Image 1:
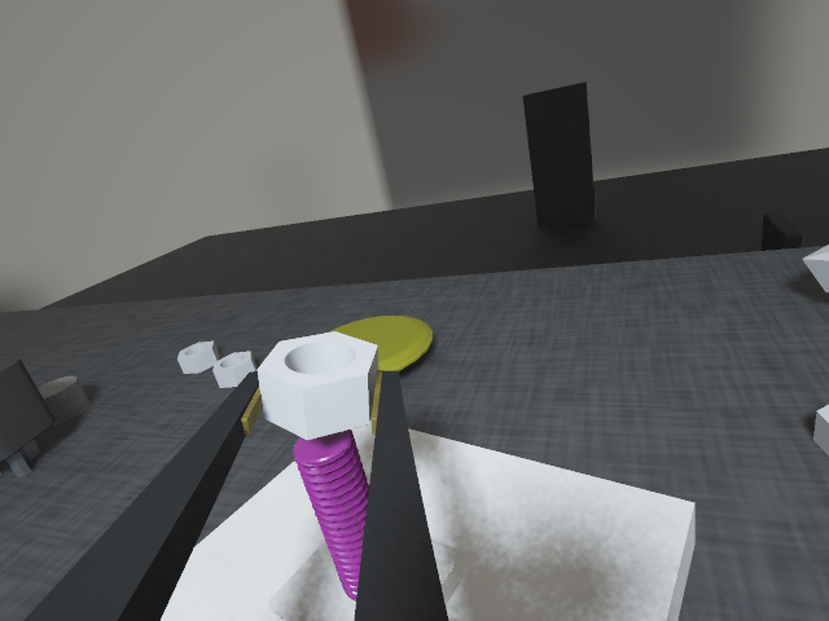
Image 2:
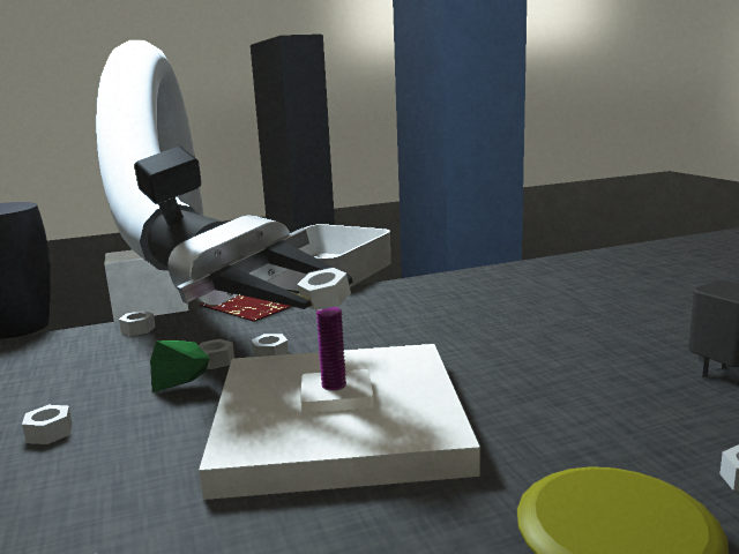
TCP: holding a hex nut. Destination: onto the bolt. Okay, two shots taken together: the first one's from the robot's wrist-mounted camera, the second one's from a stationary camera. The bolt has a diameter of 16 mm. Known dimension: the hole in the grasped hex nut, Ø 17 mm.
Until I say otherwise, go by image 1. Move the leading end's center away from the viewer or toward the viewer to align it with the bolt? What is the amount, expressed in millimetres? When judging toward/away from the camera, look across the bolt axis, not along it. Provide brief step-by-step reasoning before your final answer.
Image 1: leading end at [324, 405], bolt at [322, 440]
Image 2: leading end at [326, 299], bolt at [328, 310]
Let g be the gap along the axis, d the offset away from image 1's camera, and s the offset to the right in image 1
s ≈ 3.3 mm
In image 1 it looks 8.1 mm out along the axis: 0.84 g + 0.54 d - 0.01 s = 8.1
In image 2 it looks -0.7 mm across the axis (right is positive): 0.82 d - 0.58 s = -0.7
Solving: g = 8.7 mm, d = 1.5 mm
Answer: 1.5 mm toward
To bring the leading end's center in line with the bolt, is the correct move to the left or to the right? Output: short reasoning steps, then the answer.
Leading end at [324, 405], bolt at [322, 440]
Gap along the axis ≈ 8.7 mm
Pushed straight on, it lands at [333, 433]
Its miss has a component of 13.2 px to the right
Scale that way ≈ 4.02 px/mm
Offset = 13.2 / 4.02 = 3.3 mm
Answer: left
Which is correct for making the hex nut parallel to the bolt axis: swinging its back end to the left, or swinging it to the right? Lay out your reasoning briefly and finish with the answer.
Leading end at [324, 405]
10 mm back along its center line: [321, 370]
If it were straight, that would be at [313, 370]
The difference has a component of 8.1 px to the right
At about 4.2 px/mm, that's 8.1 / 4.2 = 1.9 mm
Its back end leans asin(1.9 / 10) = 11° that way, so its leading end points to the left
Answer: left
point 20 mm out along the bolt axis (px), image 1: [299, 373]
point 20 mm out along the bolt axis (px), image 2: [326, 279]
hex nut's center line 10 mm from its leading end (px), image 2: [323, 284]
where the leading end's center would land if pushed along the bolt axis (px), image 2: [327, 312]
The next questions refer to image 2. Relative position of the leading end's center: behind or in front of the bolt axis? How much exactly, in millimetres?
3.5 mm in front
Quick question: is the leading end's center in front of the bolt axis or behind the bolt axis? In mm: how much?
3.5 mm in front
